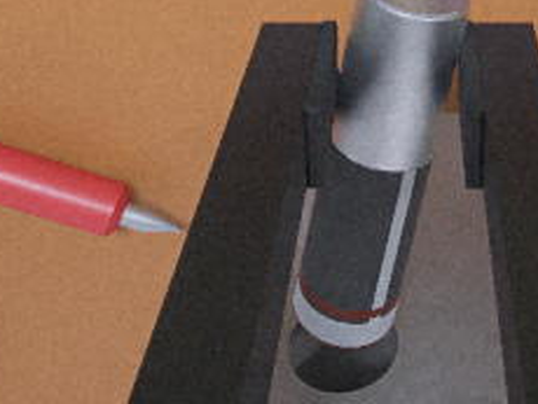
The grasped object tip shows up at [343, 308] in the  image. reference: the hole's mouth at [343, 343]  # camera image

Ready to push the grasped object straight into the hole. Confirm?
No. Tilt the grasped object's rear end 12° to the left, pivoting on its leading end. Move the grasped object 1 mm nearer to the camera. Then guide it straight in.

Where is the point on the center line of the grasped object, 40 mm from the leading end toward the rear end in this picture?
[399, 59]

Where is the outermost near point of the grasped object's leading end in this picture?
[344, 351]

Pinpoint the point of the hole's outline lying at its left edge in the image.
[287, 348]

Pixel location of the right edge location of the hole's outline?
[398, 339]

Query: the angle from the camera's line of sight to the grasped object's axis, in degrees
46°

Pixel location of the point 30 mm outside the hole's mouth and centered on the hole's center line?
[337, 160]

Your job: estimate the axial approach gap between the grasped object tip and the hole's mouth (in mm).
5 mm

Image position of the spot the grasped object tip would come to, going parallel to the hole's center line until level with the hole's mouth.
[344, 337]
